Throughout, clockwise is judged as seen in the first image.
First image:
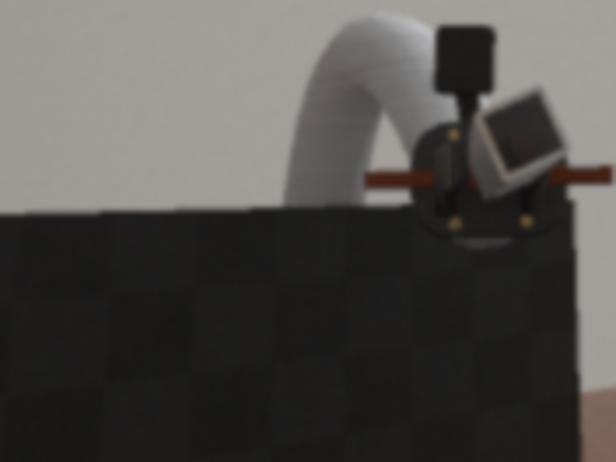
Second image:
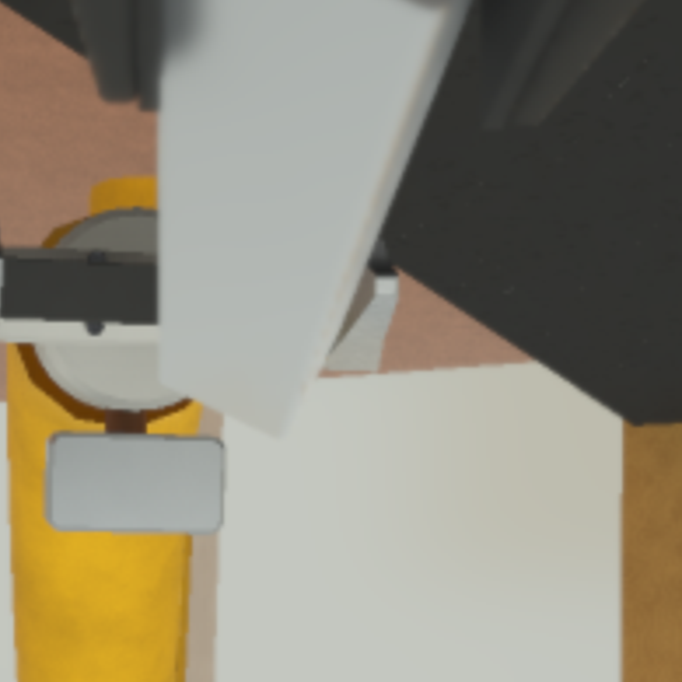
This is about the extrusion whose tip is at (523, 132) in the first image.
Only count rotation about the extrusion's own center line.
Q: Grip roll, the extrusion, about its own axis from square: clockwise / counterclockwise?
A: counterclockwise
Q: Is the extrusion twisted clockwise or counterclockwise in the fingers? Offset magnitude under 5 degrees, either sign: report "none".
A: counterclockwise
